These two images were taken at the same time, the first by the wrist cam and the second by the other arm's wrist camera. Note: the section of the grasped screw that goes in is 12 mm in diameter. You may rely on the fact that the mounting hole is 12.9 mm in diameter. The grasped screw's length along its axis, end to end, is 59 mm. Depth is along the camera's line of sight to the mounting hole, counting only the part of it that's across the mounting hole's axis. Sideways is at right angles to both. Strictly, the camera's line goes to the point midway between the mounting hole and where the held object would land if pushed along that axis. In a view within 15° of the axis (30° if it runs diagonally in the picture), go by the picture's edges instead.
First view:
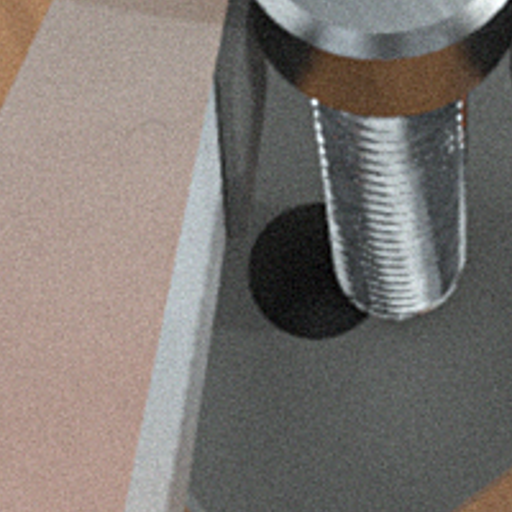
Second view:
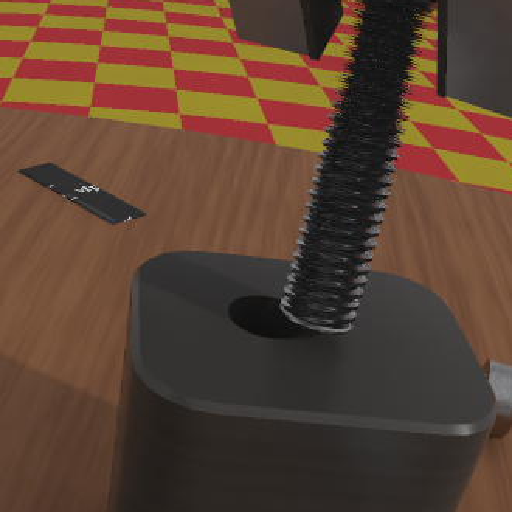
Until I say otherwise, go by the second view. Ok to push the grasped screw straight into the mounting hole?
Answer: No. Swing the grasped screw's upper end 3° left and 12° closer to the camera, pivoting on its lower end. Shift the grasped screw 7 mm left and 2 mm farther from the camera. Then guide it straight in.
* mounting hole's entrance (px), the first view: (317, 270)
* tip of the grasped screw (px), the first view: (399, 260)
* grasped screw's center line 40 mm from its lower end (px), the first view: (389, 59)
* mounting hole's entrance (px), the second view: (268, 316)
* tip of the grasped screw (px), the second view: (315, 319)
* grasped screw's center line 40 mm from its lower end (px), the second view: (381, 60)
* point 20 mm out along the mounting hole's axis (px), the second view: (290, 199)
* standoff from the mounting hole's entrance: 3 mm
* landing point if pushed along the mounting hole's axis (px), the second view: (311, 334)
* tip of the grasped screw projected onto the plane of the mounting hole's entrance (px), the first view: (399, 265)
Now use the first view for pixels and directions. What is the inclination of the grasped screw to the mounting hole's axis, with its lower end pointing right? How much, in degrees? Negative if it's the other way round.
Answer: 1
